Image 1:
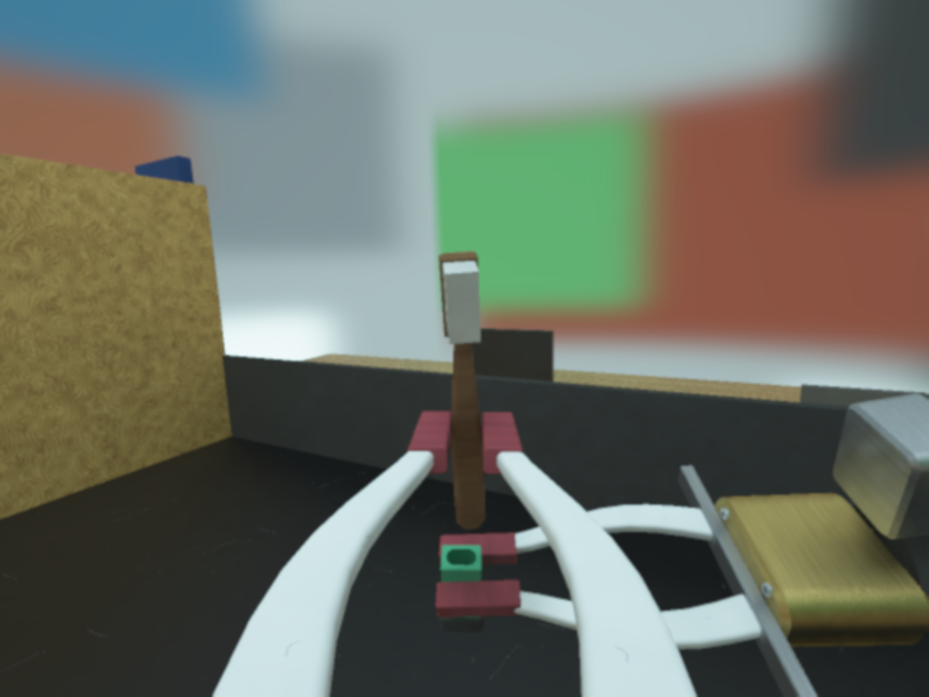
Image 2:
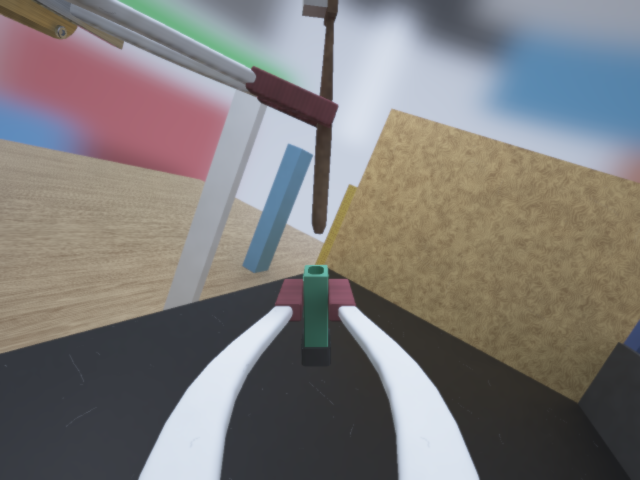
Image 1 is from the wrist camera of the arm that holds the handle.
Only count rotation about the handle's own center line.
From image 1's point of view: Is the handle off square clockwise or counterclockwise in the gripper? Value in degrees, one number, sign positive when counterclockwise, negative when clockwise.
7
